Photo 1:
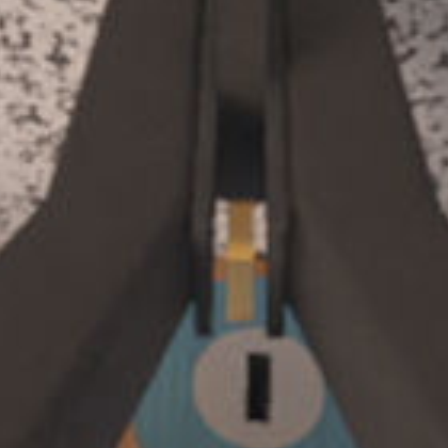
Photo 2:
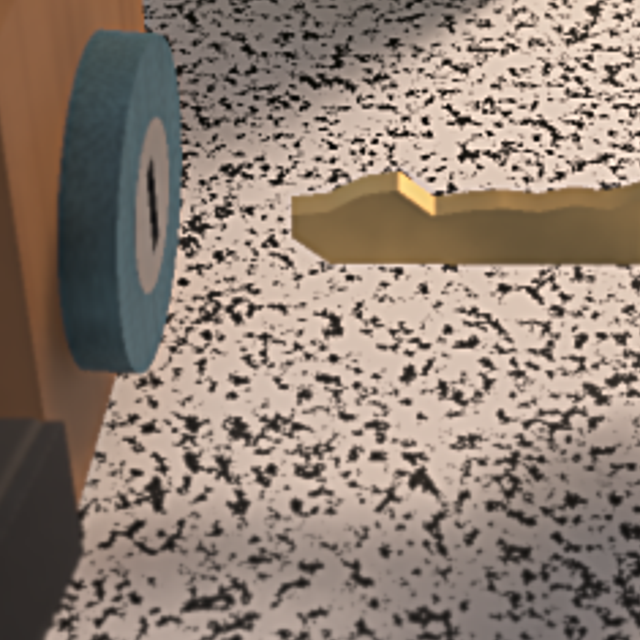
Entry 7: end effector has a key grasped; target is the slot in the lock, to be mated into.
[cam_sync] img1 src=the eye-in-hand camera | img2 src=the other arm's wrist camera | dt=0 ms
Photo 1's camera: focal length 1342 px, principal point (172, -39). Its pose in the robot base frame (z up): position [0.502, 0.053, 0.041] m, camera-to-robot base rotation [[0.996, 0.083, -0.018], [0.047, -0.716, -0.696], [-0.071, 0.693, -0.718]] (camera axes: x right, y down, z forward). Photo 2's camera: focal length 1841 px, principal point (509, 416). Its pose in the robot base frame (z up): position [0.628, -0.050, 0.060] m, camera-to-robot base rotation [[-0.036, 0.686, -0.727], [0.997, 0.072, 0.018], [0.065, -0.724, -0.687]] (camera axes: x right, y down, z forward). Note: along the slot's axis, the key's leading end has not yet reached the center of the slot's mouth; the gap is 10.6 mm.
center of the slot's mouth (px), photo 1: (258, 387)
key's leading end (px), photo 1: (239, 310)
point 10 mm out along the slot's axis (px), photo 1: (267, 337)
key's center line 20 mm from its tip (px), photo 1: (241, 196)
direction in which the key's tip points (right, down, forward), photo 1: [0.03, 0.70, 0.71]
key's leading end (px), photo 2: (292, 217)
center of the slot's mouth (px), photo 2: (152, 205)
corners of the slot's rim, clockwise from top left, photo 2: (151, 153), (158, 235), (152, 256), (145, 174)
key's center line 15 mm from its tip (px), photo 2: (476, 218)
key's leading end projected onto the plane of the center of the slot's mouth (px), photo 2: (160, 207)
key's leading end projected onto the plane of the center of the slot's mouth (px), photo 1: (231, 364)
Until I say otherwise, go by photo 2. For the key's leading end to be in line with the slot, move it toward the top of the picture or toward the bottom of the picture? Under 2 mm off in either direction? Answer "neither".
neither
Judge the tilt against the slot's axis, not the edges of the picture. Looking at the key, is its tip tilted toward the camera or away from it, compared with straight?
toward
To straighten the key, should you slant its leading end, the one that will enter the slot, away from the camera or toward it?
away
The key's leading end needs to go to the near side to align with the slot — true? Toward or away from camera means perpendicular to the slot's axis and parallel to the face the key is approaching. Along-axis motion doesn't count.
yes
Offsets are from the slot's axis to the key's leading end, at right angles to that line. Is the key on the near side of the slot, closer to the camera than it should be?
No
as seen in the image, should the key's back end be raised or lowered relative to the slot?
it should be lowered.
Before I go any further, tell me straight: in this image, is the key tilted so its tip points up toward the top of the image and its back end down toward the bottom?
No
